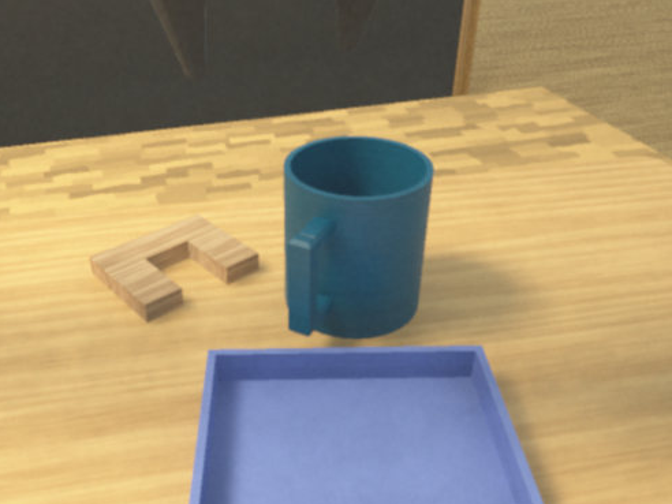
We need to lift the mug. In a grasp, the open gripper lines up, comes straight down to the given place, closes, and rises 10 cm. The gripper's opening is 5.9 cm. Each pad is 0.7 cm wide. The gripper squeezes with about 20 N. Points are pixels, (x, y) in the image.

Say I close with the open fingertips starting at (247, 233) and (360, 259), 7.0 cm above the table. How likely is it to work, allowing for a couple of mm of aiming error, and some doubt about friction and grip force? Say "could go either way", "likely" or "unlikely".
could go either way
